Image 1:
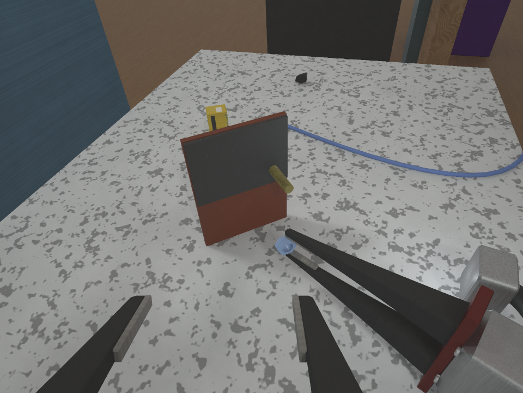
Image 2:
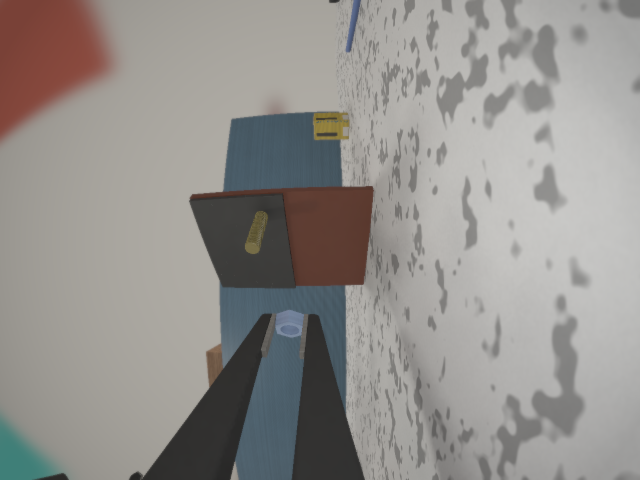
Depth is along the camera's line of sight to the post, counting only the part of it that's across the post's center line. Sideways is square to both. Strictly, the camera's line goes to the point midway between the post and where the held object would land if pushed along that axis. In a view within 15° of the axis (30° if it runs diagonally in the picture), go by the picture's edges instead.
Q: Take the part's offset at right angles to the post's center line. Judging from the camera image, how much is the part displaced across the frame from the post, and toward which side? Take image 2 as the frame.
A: 24.8 mm toward the right
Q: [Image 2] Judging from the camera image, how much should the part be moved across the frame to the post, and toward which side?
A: 24.8 mm toward the left
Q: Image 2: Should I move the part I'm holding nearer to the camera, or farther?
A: I should move it nearer.
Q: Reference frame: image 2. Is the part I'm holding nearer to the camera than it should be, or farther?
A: It's farther than it should be.
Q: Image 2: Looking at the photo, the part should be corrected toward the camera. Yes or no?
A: Yes
